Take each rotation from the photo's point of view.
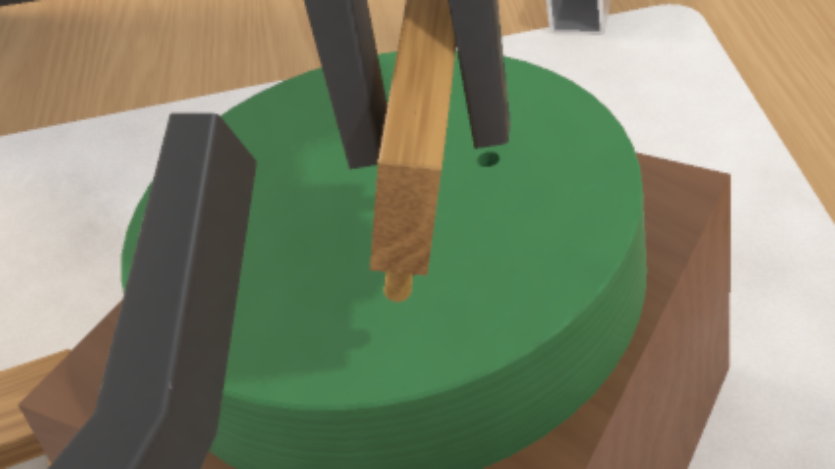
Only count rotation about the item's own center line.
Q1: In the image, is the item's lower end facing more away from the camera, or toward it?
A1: Away

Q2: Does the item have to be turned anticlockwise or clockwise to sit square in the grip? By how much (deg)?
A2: 7° anticlockwise

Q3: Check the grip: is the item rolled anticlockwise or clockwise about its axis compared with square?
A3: Clockwise
